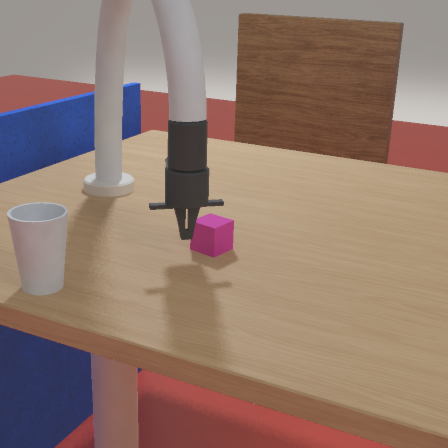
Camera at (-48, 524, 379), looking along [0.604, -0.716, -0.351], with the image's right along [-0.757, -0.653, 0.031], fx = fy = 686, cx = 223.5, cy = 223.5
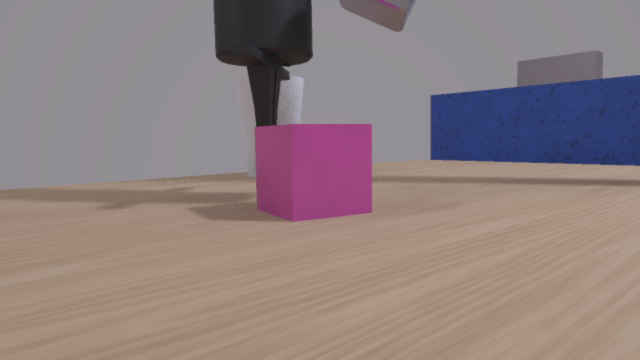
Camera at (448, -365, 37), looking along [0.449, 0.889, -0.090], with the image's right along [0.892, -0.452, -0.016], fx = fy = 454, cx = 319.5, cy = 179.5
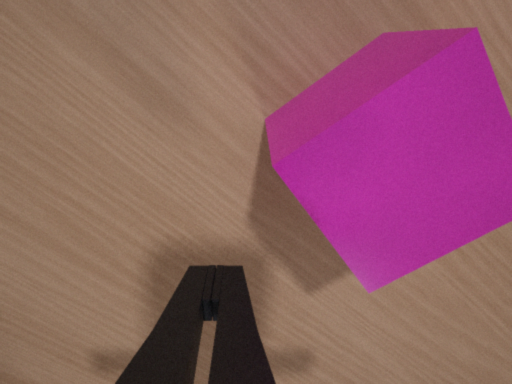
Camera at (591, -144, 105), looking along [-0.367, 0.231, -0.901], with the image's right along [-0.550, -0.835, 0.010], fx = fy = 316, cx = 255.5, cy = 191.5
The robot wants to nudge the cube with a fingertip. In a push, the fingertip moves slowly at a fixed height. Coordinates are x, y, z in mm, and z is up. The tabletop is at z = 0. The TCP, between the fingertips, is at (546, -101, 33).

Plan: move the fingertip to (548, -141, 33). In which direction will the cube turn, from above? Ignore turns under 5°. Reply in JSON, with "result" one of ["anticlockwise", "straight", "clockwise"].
{"result": "straight"}

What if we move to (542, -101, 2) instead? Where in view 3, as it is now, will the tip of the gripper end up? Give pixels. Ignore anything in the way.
(231, 227)

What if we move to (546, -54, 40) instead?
(88, 359)
